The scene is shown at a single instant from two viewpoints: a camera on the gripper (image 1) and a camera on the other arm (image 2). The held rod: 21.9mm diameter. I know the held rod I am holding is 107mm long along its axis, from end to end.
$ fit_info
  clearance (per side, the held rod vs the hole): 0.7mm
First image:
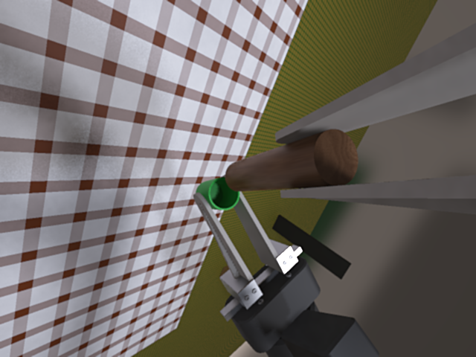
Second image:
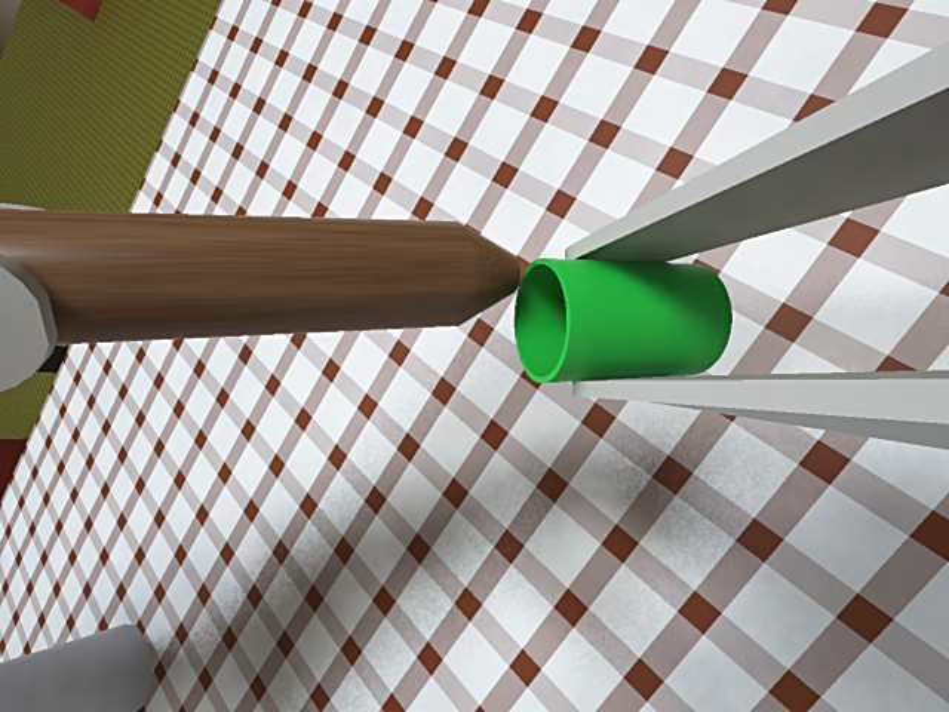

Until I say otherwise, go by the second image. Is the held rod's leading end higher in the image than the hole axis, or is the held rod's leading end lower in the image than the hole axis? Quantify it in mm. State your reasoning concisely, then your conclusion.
Leading end at (512, 274), hole at (538, 321)
Gap along the axis ≈ 2.3 mm
Pushed straight in, it lands at (521, 274)
Its miss has a component of 46.5 px up in the image
Scale that way ≈ 4.71 px/mm
Offset = 46.5 / 4.71 = 9.9 mm
So: Higher, 9.9 mm

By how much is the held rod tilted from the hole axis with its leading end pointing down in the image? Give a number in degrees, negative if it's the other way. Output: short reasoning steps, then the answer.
Leading end at (512, 274)
50 mm back along its center line: (265, 276)
If it were straight, that would be at (265, 267)
The difference has a component of 9.2 px down in the image
At about 5.43 px/mm, that's 9.2 / 5.43 = 1.7 mm
Its tail end leans asin(1.7 / 50) = 2° that way, so its leading end points up in the image
So: -2

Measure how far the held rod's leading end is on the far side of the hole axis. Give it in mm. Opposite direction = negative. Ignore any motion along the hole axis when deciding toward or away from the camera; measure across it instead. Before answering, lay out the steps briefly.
The second image: leading end at (512, 274), hole at (538, 321)
The first image: leading end at (232, 177), hole at (224, 193)
Let g be the gap along the axis, d the offset away from the second image's camera, and s the offset downward in the second image
s ≈ -9.9 mm
In the second image it looks 5.8 mm out along the axis: 0.9 g + 0.44 d + 0.02 s = 5.8
In the first image it looks -11.5 mm across the axis (down is positive): -0.95 d + 0.3 s = -11.5
Solving: g = 2.3 mm, d = 9.0 mm
So: 9.0
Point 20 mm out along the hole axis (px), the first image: (235, 192)
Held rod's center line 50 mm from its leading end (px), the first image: (264, 171)
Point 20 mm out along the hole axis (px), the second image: (445, 321)
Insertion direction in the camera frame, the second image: [0.95, -0.03, 0.32]
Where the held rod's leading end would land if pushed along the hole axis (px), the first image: (231, 178)

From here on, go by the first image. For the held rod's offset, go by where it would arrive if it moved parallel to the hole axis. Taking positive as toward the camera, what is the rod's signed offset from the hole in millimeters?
-7.6 mm
